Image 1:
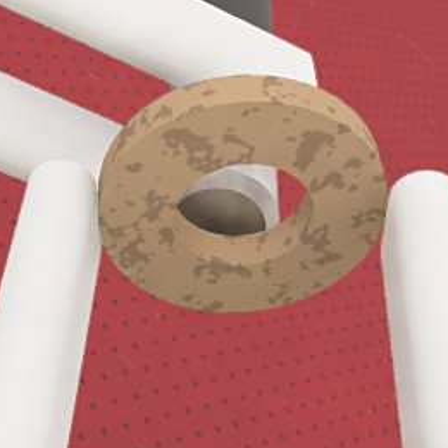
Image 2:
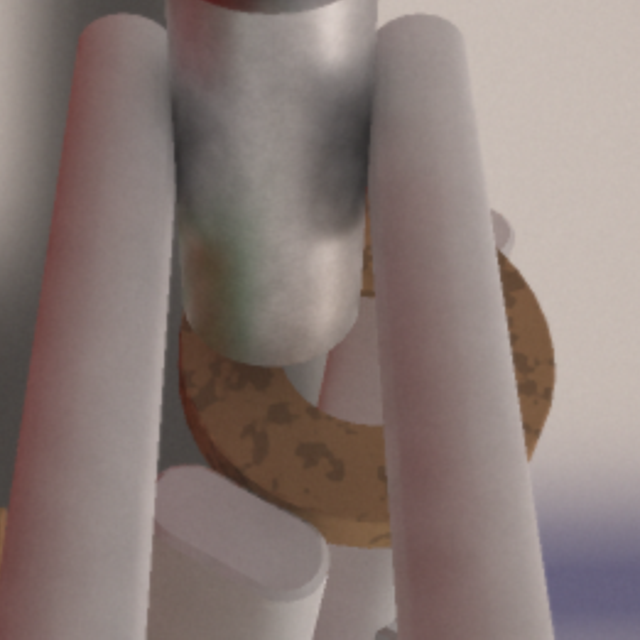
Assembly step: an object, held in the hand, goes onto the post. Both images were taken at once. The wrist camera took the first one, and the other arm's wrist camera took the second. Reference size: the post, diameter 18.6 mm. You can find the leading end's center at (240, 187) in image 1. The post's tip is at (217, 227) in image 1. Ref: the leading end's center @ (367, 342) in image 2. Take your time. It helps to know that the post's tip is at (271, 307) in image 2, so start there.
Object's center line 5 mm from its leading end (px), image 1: (243, 211)
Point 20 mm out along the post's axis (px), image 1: (215, 319)
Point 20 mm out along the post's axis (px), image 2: (271, 422)
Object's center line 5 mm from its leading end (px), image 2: (362, 366)
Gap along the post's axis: 3.3 mm
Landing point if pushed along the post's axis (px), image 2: (369, 321)
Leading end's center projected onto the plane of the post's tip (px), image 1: (240, 174)
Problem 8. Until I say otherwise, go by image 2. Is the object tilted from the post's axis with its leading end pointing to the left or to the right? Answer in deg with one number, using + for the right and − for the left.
4
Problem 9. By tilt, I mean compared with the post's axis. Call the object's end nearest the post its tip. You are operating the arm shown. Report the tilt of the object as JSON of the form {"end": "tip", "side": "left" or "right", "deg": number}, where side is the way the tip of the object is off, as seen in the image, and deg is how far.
{"end": "tip", "side": "right", "deg": 4}
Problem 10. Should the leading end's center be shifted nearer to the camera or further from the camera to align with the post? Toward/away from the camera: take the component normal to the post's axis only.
Further
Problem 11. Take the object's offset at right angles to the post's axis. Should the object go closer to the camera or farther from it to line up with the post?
Farther
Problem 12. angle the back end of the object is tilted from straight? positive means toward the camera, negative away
-8°
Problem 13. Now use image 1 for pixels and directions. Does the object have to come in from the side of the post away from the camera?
No
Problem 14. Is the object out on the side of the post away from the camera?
No
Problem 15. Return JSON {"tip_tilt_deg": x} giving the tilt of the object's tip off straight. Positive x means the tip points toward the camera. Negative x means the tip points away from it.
{"tip_tilt_deg": 7}
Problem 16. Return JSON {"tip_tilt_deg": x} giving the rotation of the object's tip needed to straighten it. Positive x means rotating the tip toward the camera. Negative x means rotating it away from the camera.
{"tip_tilt_deg": -7}
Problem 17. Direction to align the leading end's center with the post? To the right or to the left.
Left
